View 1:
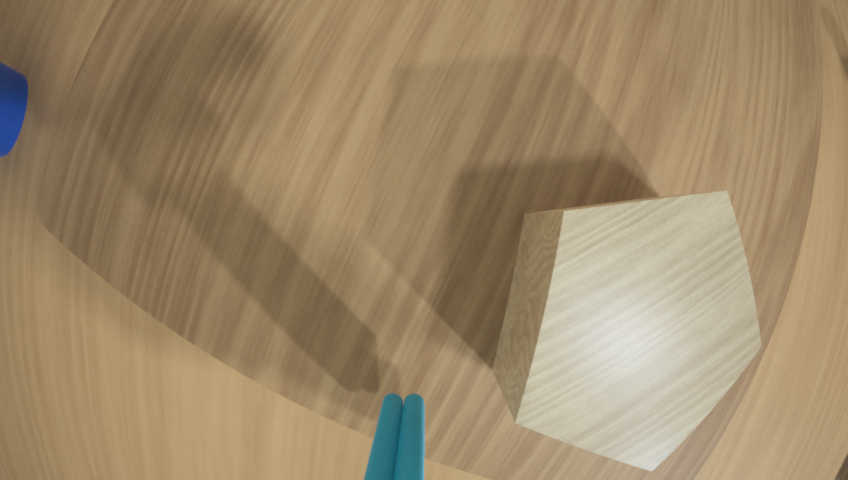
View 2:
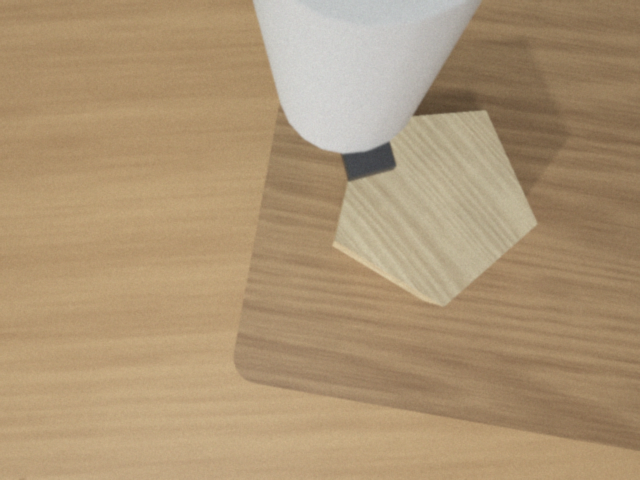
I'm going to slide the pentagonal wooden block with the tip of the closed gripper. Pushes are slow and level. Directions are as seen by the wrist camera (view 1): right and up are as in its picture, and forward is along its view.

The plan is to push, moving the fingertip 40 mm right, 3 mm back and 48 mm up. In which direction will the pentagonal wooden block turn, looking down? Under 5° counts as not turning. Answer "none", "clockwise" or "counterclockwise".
clockwise
